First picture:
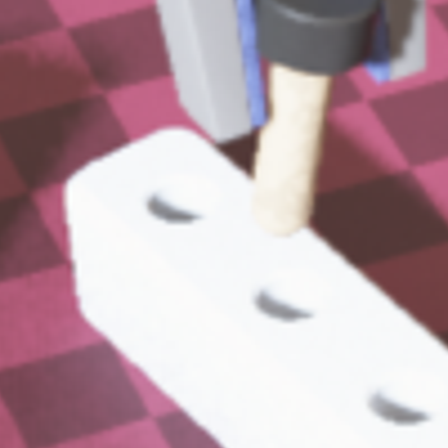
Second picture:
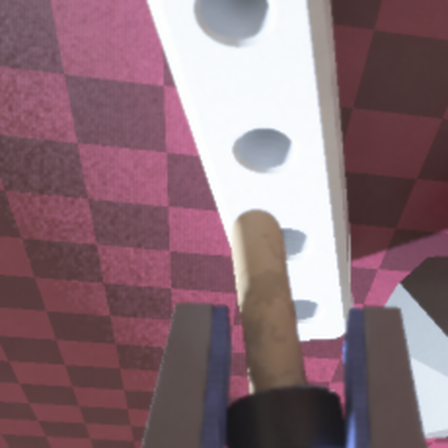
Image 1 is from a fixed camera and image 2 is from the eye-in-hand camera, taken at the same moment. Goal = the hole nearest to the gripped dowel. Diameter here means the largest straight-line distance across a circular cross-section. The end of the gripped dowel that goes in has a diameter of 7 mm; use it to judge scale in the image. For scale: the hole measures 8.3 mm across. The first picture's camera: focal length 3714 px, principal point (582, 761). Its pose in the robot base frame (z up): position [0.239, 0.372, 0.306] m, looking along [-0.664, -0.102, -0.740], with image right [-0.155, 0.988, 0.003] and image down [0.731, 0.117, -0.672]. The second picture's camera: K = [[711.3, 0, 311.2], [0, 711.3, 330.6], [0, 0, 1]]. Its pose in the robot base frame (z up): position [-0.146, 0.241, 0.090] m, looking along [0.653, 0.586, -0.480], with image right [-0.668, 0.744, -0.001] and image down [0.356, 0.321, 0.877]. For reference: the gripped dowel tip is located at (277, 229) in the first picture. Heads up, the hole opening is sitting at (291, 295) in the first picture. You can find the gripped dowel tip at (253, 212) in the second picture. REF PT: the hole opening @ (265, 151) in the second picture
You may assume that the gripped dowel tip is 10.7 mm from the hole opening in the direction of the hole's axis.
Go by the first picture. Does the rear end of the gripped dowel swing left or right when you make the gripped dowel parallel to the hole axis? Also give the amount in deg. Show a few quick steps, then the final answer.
Tip at (277, 229)
30 mm back along its center line: (312, 18)
If it were straight, that would be at (261, 15)
The difference has a component of 50.4 px right
At about 9.18 px/mm, that's 50.4 / 9.18 = 5.5 mm
Its rear end leans asin(5.5 / 30) = 11° that way, so its tip points left
Answer: Left, 11°
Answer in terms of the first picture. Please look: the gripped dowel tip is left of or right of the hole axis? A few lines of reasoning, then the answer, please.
Tip at (277, 229), hole at (291, 295)
Gap along the axis ≈ 10.7 mm
Pushed straight in, it lands at (282, 300)
Its miss has a component of 9.1 px left
Scale that way ≈ 8.55 px/mm
Offset = 9.1 / 8.55 = 1.1 mm
Answer: Left
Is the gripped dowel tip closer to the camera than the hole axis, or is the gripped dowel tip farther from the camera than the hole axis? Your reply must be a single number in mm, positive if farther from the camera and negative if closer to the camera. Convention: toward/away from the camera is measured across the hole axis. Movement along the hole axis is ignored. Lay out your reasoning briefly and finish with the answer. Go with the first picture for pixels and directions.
The first picture: tip at (277, 229), hole at (291, 295)
The second picture: tip at (253, 212), hole at (265, 151)
Let g be the gap along the axis, d the offset away from the first picture's camera, and s the offset to the right in the first picture
s ≈ -1.1 mm
In the first picture it looks 7.6 mm out along the axis: 0.76 g + 0.65 d = 7.6
In the second picture it looks 8.1 mm out along the axis: 0.73 g - 0.63 d + 0.26 s = 8.1
Solving: g = 10.7 mm, d = -0.9 mm
Answer: -0.9
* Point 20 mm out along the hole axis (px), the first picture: (281, 160)
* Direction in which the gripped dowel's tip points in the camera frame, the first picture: [-0.19, 0.67, 0.72]
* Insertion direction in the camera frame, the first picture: [0.00, 0.67, 0.74]
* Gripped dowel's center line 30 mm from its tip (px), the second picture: (284, 425)
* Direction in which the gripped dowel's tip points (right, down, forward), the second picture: [-0.16, -0.91, 0.39]
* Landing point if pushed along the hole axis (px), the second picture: (256, 153)
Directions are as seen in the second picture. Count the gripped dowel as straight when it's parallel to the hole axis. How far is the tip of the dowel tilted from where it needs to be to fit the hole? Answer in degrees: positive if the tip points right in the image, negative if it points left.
-10°
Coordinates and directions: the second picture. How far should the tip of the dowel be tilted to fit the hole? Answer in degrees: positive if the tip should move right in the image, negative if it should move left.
+10°
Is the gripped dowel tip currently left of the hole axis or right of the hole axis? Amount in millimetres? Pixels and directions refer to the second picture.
Left, 1.3 mm
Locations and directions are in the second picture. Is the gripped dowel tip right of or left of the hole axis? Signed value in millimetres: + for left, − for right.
1.3
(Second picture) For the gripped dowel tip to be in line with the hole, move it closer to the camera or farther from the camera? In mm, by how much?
Closer, 0.4 mm
